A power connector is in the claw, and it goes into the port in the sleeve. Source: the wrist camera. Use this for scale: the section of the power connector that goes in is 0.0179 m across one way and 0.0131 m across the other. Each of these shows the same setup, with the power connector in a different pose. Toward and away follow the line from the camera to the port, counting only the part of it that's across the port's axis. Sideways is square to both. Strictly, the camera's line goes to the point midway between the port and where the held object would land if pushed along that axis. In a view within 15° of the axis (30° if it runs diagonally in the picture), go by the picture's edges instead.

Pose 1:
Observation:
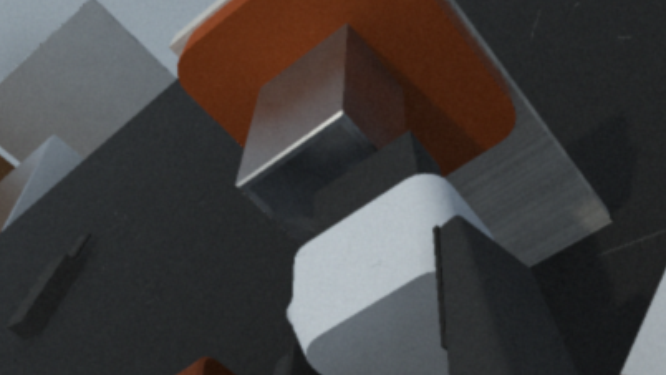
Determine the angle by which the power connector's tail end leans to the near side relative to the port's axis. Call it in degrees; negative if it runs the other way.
2
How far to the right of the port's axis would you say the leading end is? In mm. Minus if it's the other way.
9.9
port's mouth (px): (322, 186)

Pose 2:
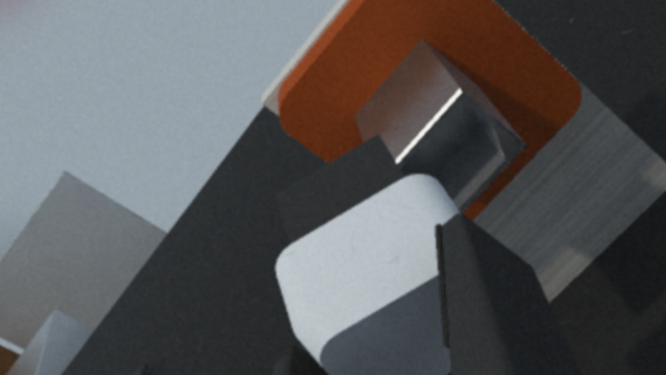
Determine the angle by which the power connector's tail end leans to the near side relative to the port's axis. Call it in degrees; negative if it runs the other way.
-9
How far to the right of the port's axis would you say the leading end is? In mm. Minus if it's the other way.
-17.9
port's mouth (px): (452, 164)

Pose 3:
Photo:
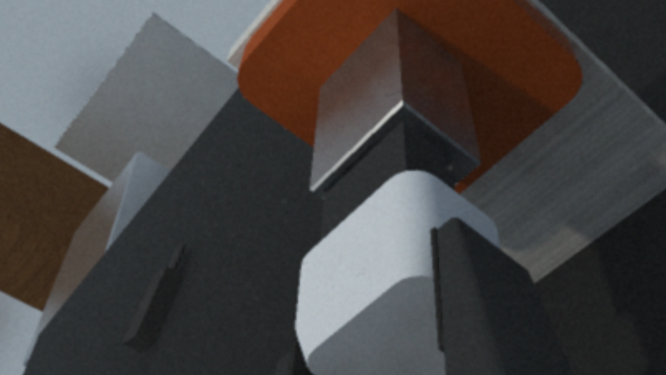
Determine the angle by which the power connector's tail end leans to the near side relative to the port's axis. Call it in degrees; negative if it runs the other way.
0
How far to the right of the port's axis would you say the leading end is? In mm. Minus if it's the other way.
-0.1
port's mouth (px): (394, 177)

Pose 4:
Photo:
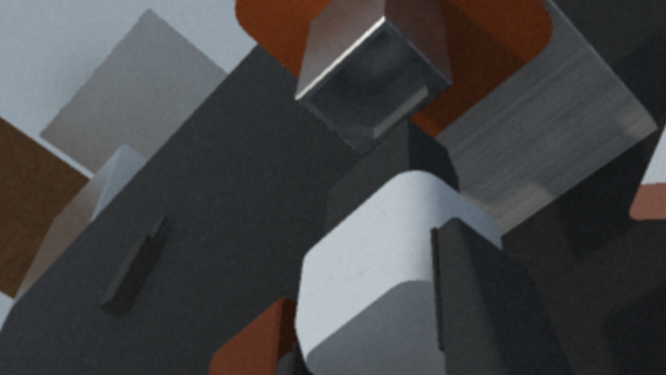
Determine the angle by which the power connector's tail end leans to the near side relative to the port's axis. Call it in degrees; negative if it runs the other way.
-3
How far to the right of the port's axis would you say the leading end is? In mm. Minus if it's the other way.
4.3
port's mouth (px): (373, 92)

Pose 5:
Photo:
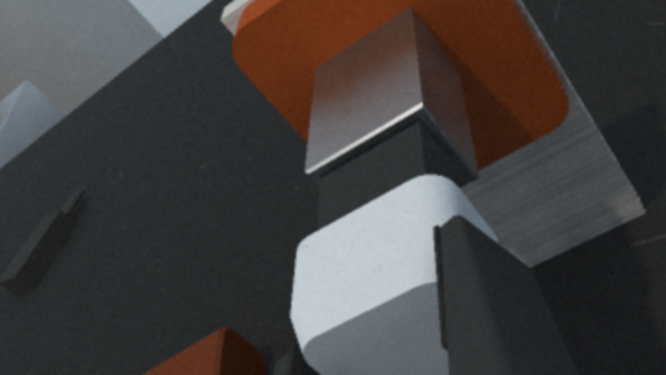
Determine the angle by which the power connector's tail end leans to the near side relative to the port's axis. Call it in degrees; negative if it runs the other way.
0
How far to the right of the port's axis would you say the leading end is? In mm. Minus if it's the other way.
0.0
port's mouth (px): (392, 176)

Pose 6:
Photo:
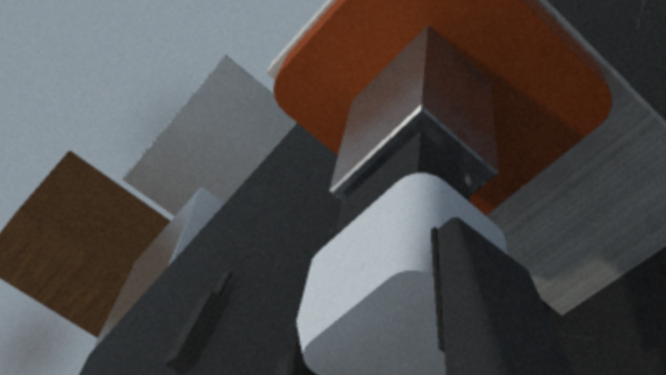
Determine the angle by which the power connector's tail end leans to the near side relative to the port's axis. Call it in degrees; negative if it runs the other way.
0
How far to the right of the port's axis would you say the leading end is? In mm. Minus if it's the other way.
0.0
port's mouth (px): (412, 183)

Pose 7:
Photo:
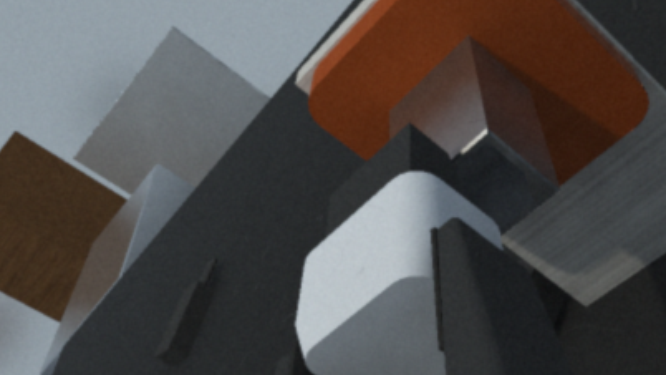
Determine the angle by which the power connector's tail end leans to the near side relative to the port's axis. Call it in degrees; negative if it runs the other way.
-1
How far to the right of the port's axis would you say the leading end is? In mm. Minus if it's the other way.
-11.1
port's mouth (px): (474, 203)

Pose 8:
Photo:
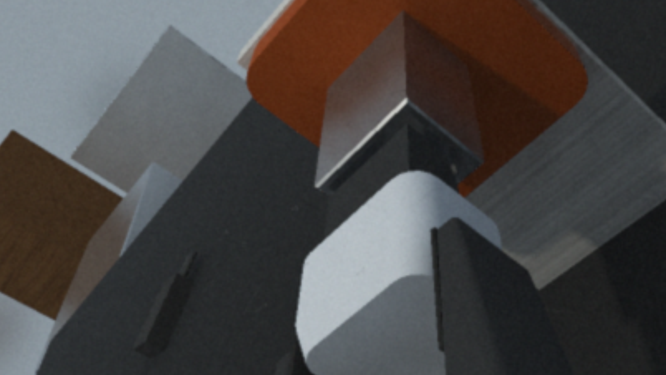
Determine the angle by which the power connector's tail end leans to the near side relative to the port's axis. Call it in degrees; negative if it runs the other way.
0
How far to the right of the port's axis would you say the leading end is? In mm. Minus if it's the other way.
0.0
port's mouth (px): (398, 175)
